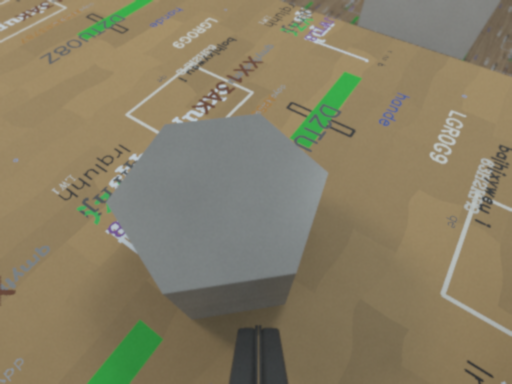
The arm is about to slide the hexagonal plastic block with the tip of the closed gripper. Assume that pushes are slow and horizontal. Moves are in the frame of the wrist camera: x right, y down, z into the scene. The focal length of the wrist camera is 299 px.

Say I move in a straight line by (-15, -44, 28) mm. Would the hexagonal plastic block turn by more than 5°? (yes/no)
no

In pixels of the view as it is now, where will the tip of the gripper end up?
(221, 203)

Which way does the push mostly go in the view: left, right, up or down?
up

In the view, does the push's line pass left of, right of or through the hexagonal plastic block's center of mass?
Through it

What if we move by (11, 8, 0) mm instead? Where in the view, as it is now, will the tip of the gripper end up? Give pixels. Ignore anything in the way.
(290, 364)

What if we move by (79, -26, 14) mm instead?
(465, 253)
